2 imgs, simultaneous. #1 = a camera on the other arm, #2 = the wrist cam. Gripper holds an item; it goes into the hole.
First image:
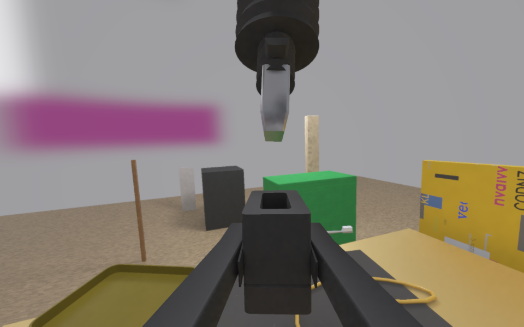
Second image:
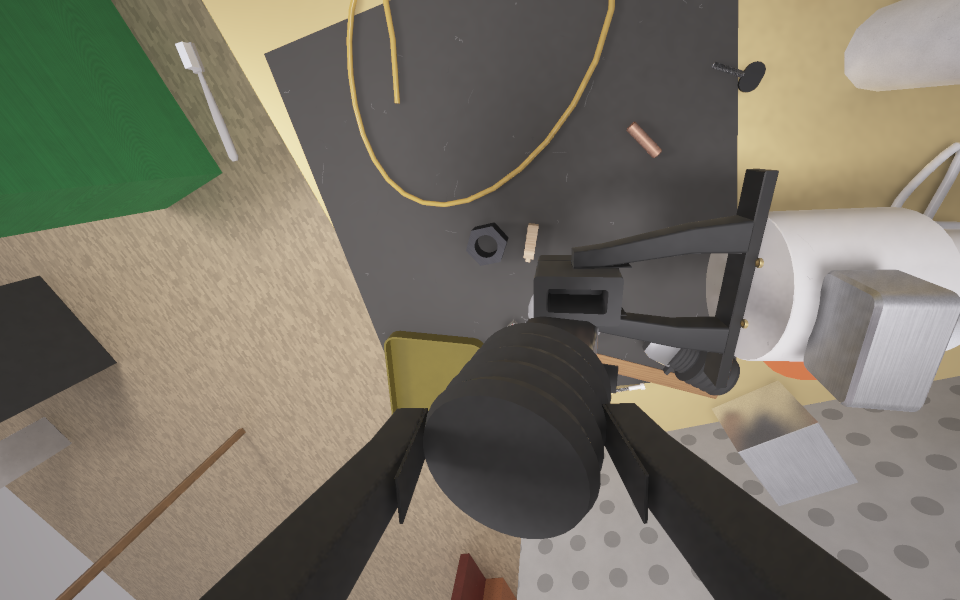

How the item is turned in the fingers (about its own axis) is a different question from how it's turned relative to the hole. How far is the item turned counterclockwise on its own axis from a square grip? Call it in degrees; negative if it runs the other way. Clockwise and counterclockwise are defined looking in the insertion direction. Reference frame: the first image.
-1
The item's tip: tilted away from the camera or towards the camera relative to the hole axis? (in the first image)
towards
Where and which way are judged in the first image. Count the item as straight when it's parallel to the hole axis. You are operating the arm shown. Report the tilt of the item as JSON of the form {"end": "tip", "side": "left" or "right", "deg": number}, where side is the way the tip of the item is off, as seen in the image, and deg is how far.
{"end": "tip", "side": "left", "deg": 3}
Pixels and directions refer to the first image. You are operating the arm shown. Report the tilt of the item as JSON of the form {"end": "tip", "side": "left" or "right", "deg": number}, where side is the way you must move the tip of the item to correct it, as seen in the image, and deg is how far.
{"end": "tip", "side": "right", "deg": 3}
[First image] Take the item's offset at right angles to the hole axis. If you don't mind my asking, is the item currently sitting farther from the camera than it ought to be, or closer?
farther
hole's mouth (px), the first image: (274, 199)
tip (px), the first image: (273, 136)
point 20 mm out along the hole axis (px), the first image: (274, 160)
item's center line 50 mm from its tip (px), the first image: (276, 49)
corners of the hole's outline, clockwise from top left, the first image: (262, 192), (286, 192), (292, 208), (259, 209)
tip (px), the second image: (564, 328)
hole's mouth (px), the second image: (576, 301)
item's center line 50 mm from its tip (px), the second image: (537, 387)
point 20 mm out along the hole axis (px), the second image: (577, 317)
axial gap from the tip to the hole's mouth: 32.2 mm
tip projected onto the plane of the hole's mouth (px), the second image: (564, 301)
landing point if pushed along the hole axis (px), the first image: (274, 196)
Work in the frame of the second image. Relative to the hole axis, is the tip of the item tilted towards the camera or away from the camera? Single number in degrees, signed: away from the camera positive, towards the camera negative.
4
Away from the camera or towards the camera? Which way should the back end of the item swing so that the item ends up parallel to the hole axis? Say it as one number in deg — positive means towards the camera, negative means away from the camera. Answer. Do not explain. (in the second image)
-4
